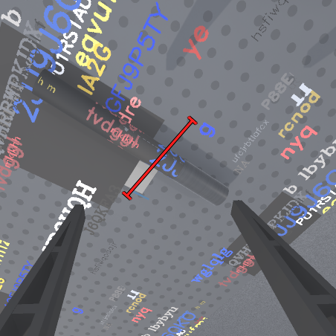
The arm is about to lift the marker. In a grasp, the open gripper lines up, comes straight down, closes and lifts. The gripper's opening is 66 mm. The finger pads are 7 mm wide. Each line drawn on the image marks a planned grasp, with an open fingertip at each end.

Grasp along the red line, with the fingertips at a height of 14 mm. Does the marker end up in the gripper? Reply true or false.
false
